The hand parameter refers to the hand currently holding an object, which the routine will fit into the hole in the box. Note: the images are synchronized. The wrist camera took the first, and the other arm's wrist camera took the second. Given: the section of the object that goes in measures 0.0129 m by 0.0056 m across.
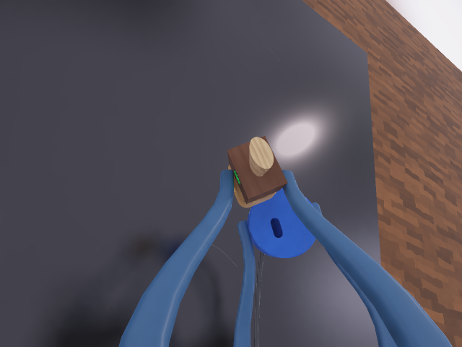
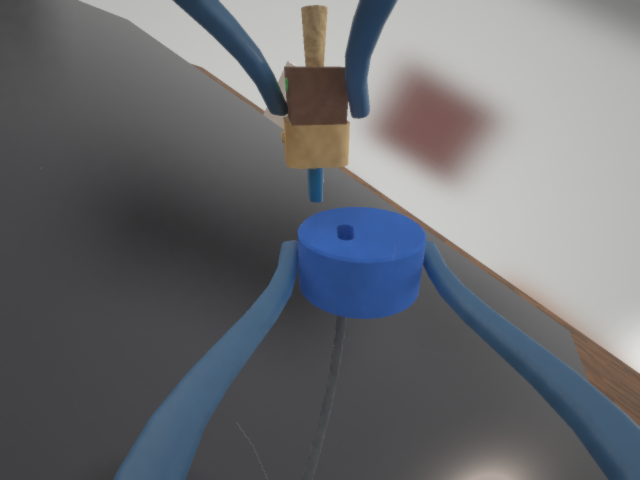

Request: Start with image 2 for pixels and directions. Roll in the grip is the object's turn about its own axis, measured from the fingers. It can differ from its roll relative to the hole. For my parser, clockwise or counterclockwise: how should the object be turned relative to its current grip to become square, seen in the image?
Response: clockwise
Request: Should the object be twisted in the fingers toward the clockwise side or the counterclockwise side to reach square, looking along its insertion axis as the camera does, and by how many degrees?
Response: the clockwise side, 23 degrees
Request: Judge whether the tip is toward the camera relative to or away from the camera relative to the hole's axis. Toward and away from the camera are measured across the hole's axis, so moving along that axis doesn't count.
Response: Away
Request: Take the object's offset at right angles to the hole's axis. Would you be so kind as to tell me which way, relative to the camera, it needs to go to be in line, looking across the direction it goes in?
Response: Toward the camera
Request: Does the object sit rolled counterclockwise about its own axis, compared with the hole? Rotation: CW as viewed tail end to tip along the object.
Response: Yes
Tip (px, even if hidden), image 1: [249, 189]
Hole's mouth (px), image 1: [276, 227]
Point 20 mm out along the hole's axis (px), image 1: [282, 224]
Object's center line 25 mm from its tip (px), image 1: [252, 180]
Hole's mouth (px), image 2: [345, 232]
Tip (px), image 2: [315, 197]
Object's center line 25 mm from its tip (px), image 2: [315, 138]
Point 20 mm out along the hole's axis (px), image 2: [347, 178]
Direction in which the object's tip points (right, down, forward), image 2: [0.00, 0.90, 0.44]
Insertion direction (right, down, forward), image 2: [0.00, 0.90, 0.44]
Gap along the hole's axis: 2.8 mm
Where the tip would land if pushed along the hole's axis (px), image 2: [315, 203]
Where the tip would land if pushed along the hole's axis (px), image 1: [248, 190]
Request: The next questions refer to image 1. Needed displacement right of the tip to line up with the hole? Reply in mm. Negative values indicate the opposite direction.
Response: +18.0
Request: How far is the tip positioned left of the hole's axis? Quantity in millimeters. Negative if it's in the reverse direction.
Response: +18.0
